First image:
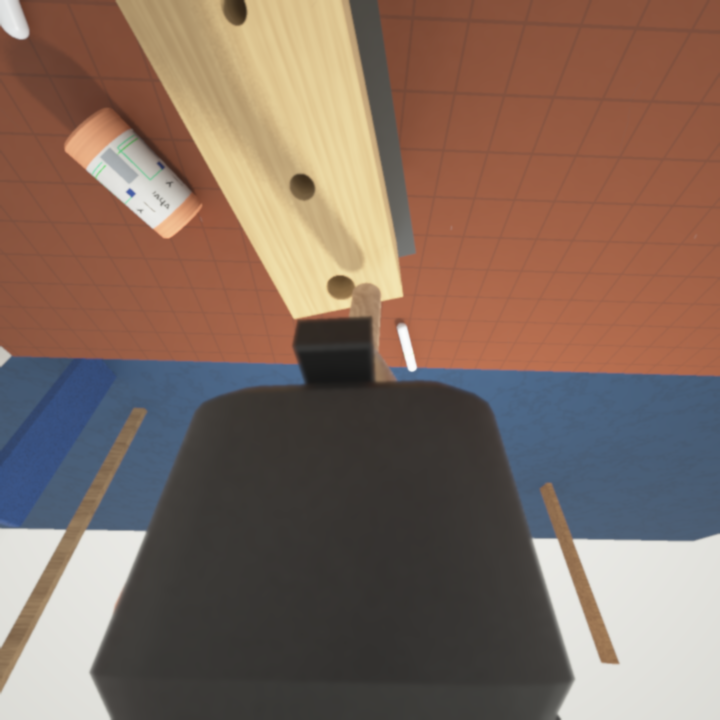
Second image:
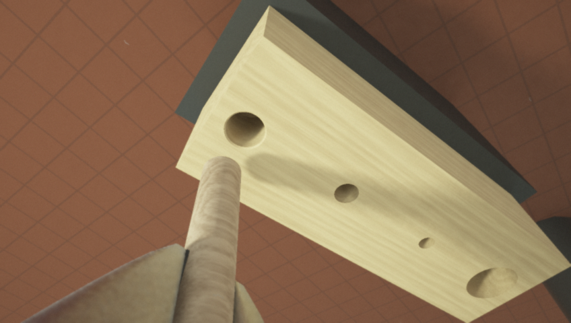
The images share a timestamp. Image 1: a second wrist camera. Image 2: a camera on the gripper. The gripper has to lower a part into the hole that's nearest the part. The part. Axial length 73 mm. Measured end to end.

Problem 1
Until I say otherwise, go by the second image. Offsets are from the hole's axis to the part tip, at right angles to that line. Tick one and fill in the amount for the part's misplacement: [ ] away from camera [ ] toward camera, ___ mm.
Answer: Away from camera, 12 mm
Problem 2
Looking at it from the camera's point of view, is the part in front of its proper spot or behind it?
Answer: behind
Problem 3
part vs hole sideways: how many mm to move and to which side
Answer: 5 mm, right
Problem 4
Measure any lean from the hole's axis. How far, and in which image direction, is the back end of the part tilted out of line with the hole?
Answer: 4° to the right
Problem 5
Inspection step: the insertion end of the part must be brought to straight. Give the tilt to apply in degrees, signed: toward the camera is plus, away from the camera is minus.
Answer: 2°
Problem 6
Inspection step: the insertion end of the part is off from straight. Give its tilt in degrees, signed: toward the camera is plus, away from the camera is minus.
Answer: -2°
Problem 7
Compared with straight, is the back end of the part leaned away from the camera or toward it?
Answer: Toward the camera
